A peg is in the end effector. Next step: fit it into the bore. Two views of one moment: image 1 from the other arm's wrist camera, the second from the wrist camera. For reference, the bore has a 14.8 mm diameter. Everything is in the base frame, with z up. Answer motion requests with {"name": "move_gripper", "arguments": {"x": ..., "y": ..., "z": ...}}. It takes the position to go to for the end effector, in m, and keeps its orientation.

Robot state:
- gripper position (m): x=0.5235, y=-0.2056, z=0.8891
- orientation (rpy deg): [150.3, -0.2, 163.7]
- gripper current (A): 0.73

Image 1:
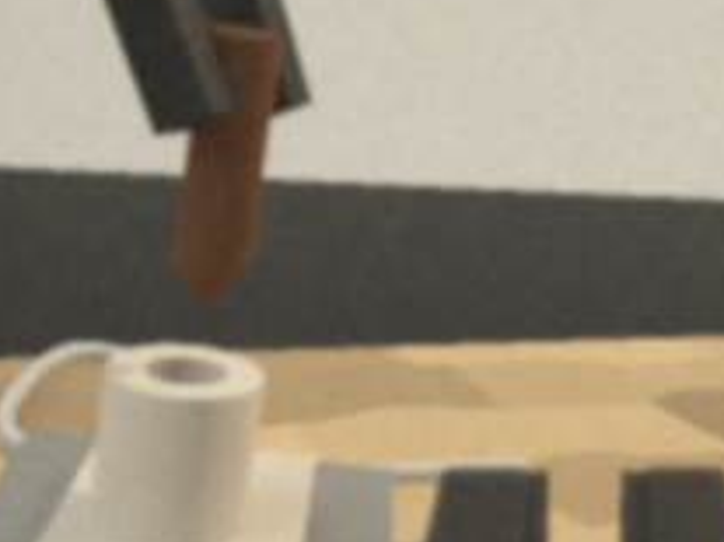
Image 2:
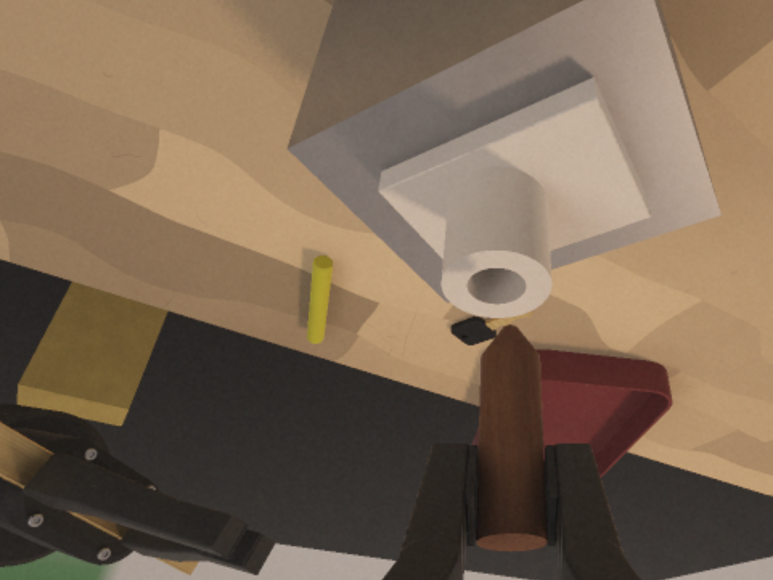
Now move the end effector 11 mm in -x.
{"name": "move_gripper", "arguments": {"x": 0.5125, "y": -0.2056, "z": 0.8891}}
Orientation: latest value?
[150.3, -0.2, 163.7]
